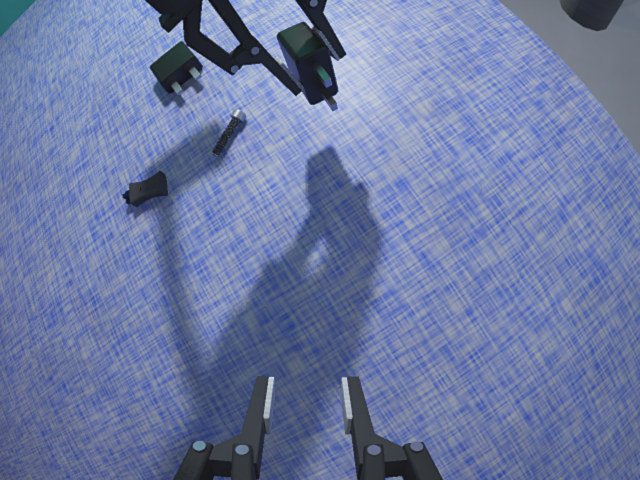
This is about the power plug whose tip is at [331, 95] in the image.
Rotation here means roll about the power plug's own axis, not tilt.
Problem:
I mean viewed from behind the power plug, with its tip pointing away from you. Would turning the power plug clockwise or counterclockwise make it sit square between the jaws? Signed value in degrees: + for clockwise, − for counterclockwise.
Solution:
14
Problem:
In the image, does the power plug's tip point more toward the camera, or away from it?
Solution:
toward
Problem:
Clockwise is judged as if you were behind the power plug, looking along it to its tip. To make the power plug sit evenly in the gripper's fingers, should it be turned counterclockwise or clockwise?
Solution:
clockwise
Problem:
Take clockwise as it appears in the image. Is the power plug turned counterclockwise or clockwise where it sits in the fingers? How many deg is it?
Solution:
14° clockwise
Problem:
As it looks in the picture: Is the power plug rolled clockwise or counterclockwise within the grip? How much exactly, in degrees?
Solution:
14° clockwise
